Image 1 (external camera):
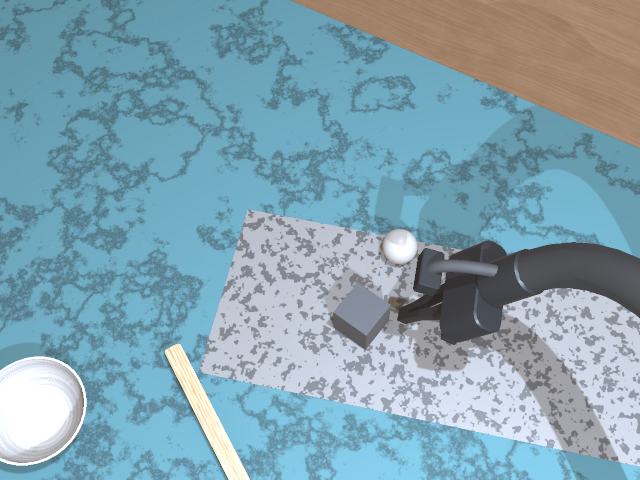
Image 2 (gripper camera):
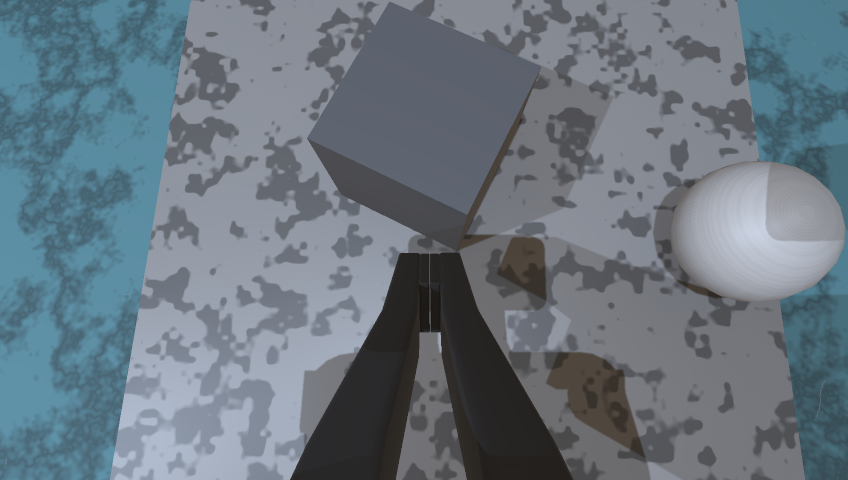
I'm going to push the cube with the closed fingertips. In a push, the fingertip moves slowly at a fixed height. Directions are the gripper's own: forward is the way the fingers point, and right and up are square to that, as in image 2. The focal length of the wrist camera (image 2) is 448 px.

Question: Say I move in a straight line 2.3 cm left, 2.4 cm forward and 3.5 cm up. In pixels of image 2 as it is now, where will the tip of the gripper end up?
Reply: (351, 136)

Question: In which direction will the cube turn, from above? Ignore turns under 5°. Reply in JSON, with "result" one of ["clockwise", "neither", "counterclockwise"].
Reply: {"result": "clockwise"}

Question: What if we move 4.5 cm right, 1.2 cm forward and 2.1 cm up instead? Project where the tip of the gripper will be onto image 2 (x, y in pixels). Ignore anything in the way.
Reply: (588, 189)

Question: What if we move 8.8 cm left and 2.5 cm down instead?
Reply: (140, 351)

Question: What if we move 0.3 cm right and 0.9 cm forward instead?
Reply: (440, 262)

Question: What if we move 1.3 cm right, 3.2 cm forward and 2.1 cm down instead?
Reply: (465, 286)

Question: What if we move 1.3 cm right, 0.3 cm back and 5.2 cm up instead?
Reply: (483, 78)

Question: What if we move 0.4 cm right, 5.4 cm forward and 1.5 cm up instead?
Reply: (440, 174)

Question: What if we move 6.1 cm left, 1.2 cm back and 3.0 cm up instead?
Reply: (165, 184)

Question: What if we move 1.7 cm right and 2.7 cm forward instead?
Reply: (479, 238)
